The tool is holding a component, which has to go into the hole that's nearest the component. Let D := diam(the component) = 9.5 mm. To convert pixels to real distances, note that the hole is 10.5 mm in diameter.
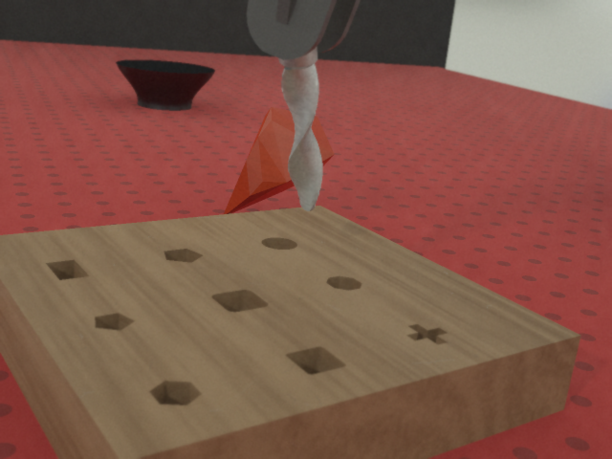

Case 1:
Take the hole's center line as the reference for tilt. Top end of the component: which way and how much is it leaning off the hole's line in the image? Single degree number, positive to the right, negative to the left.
-8°
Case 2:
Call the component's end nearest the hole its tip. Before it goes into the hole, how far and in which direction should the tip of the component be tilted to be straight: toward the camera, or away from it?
18° toward the camera
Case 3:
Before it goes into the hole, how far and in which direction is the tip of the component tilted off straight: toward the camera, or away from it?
18° away from the camera
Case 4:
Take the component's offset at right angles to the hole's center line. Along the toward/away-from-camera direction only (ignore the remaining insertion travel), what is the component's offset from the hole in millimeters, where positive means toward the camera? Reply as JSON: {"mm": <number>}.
{"mm": 4}
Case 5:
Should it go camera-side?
No.
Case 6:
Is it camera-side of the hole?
Yes.
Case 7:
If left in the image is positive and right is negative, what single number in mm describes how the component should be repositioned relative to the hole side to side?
+7 mm
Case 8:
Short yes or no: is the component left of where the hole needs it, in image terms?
No
